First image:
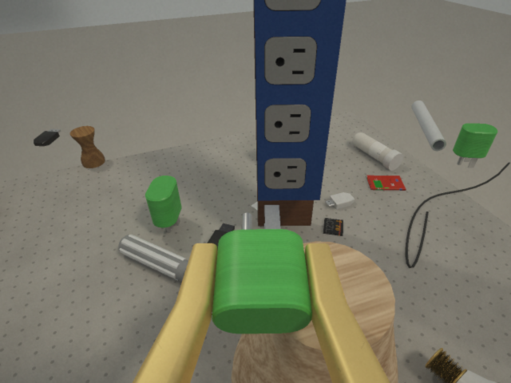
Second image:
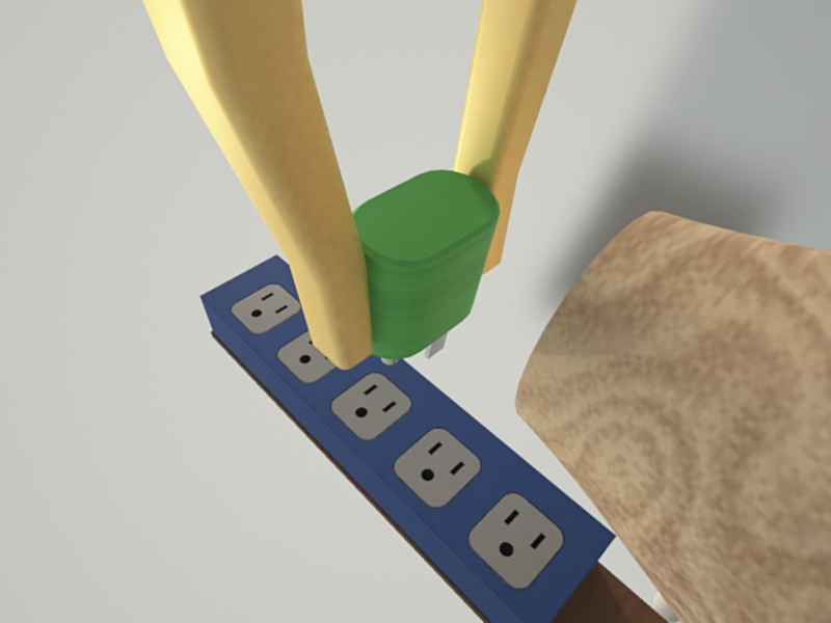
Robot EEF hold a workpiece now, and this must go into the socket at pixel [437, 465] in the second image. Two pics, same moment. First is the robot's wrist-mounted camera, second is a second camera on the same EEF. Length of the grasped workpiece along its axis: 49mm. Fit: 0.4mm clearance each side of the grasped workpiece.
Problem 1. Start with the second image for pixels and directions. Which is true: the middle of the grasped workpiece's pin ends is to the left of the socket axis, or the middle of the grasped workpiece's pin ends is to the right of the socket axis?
Left

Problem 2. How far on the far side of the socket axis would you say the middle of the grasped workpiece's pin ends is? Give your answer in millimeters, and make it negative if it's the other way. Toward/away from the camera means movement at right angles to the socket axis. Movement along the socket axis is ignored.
-12

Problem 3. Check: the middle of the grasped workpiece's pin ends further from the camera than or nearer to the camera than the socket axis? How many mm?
Nearer, 12 mm

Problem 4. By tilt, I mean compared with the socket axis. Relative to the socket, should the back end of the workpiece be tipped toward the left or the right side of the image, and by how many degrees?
Toward the left side, 5.1 degrees

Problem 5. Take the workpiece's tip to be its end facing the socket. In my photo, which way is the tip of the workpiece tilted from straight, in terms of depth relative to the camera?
Away from the camera

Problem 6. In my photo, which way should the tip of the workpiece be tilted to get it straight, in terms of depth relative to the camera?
Toward the camera
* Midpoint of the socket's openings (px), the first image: [287, 124]
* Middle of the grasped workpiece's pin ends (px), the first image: [260, 215]
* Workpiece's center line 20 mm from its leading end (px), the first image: [260, 251]
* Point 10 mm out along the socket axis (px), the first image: [288, 131]
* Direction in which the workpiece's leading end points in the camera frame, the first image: [-0.02, -0.70, 0.71]
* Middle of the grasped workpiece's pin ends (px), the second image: [405, 347]
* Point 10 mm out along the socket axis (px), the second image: [438, 453]
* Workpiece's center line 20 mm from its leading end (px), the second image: [412, 301]
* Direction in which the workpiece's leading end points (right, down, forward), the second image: [-0.10, 0.63, 0.77]
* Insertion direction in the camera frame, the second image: [-0.02, 0.68, 0.73]
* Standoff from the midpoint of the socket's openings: 90 mm
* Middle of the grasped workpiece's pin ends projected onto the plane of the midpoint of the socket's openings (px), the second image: [402, 491]
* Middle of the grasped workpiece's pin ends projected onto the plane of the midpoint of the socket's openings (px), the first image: [260, 122]
